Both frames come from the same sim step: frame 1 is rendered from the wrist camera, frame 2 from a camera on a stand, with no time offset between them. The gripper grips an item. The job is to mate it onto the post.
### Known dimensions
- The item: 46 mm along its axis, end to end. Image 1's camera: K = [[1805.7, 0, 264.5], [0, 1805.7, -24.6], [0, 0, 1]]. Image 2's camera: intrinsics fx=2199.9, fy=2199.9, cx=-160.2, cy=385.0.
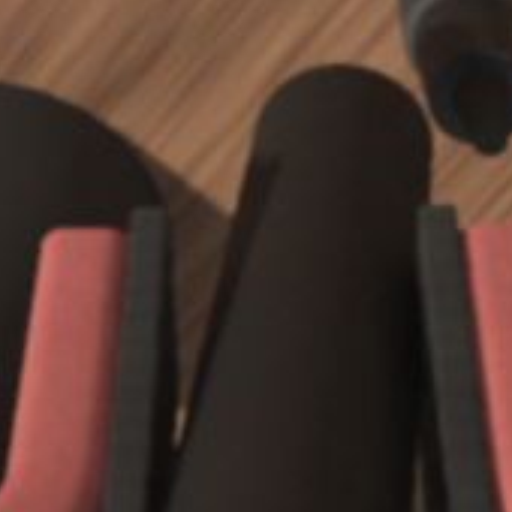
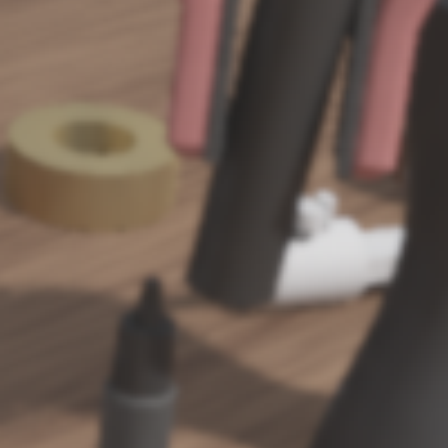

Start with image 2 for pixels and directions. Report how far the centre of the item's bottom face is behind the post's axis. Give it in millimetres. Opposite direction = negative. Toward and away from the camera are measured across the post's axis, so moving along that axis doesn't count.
-1

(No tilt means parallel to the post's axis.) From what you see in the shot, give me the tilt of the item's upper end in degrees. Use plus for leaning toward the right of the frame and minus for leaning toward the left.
6.0°

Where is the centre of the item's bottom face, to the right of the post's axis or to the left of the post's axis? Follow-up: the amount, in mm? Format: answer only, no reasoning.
right, 10 mm

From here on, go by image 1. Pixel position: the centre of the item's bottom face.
(343, 141)

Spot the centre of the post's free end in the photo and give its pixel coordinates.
(490, 140)

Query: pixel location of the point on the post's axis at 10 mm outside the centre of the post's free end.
(508, 220)

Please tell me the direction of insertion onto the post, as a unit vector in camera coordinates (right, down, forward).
[0.01, -0.40, 0.92]

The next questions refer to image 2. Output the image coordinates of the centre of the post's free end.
(153, 280)

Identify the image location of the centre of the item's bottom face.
(230, 286)

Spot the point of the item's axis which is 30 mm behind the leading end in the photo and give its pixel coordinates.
(288, 66)

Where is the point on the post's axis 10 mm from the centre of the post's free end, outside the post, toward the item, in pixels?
(161, 209)

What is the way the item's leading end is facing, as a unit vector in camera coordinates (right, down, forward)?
[-0.14, 0.85, 0.52]

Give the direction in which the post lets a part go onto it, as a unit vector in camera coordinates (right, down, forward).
[-0.03, 0.86, 0.51]

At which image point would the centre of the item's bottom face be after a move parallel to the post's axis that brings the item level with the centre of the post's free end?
(229, 291)

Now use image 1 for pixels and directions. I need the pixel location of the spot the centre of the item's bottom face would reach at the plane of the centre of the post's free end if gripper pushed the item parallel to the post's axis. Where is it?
(343, 136)

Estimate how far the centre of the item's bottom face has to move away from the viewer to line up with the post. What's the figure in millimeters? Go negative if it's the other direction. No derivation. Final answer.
2
